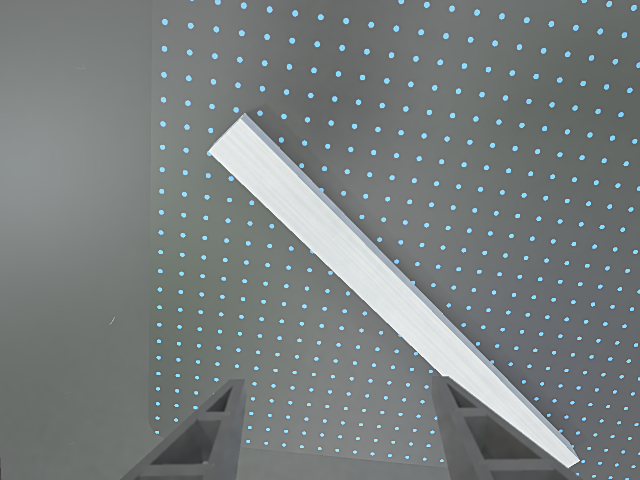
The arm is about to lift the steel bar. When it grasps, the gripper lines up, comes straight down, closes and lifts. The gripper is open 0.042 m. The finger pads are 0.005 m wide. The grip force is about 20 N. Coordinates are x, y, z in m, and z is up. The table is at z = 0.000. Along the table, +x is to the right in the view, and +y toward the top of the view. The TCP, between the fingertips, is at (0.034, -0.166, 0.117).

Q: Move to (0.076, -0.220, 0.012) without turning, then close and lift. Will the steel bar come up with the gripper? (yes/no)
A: no

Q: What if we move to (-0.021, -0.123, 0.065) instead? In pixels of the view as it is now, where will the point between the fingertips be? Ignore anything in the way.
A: (142, 142)
